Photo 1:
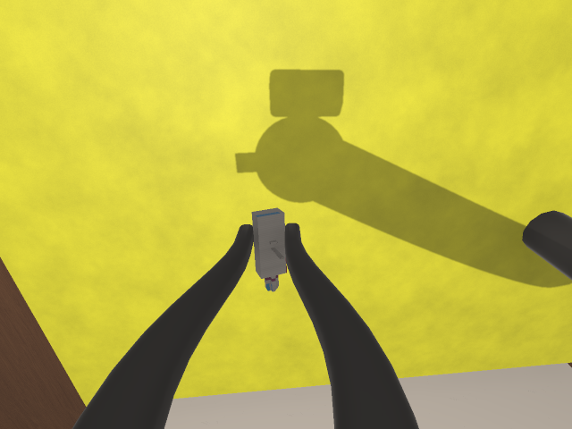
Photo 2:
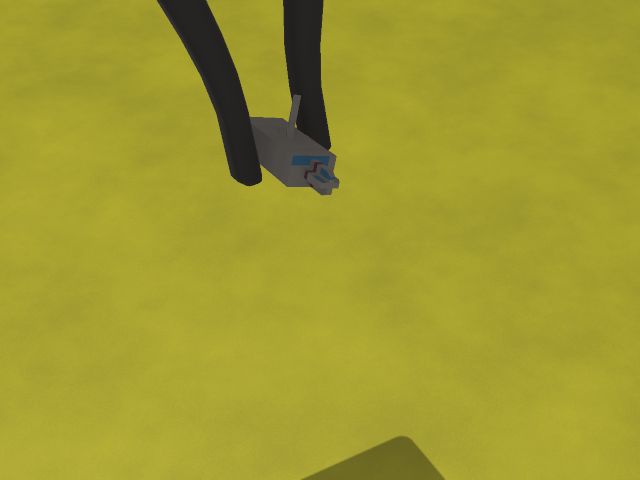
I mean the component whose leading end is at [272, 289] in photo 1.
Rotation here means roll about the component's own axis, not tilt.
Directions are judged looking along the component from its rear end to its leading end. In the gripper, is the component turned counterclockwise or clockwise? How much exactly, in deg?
Counterclockwise, 23°
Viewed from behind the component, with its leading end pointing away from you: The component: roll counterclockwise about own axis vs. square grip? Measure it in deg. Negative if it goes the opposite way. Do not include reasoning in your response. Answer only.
23
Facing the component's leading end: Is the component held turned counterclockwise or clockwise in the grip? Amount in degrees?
Clockwise, 23°
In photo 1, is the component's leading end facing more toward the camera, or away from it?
Away
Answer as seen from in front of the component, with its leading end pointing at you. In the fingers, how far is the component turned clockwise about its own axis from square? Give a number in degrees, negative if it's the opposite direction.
23
